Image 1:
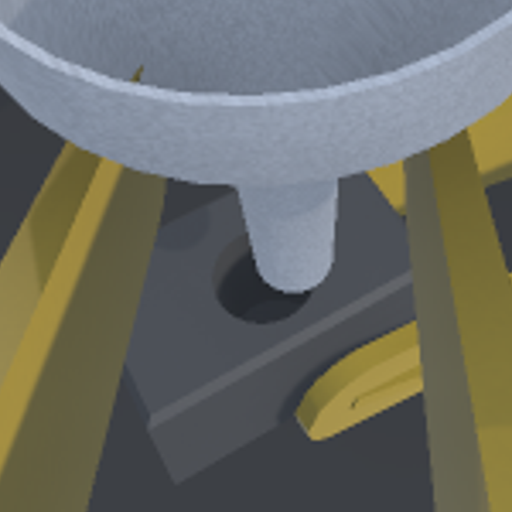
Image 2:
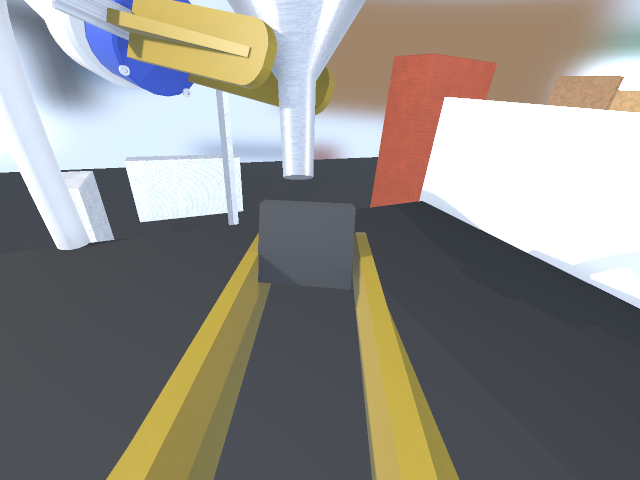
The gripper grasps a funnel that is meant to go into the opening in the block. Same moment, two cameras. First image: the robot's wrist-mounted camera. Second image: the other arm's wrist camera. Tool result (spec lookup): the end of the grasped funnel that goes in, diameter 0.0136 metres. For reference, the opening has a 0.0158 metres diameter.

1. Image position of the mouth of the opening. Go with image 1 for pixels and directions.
(264, 274)

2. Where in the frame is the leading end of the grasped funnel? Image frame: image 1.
(293, 256)

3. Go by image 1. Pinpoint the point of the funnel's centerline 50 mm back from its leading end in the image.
(275, 34)

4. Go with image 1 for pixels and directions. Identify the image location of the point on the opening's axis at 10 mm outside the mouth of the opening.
(257, 241)

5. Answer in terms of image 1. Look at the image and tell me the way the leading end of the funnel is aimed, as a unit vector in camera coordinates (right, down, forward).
[0.05, 0.60, 0.80]

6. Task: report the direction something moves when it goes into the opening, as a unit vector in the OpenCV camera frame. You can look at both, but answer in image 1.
[0.09, 0.64, 0.76]

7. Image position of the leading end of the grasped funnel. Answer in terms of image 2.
(298, 177)

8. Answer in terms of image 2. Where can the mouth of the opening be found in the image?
(310, 205)

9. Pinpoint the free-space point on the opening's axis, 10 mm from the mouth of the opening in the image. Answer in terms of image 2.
(312, 178)

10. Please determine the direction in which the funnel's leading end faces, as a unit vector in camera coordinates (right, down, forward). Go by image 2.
[0.01, 1.00, 0.06]

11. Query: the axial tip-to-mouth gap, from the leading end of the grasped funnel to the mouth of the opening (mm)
9.7 mm

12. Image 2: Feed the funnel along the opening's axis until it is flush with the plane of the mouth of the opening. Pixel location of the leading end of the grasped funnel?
(297, 204)

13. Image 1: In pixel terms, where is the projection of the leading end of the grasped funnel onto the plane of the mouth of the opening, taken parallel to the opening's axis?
(298, 288)

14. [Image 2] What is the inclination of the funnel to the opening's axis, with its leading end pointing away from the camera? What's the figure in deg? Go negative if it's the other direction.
-1

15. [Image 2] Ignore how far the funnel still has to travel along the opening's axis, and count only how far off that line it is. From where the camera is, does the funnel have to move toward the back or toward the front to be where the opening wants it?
back

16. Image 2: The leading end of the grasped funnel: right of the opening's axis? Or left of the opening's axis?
left
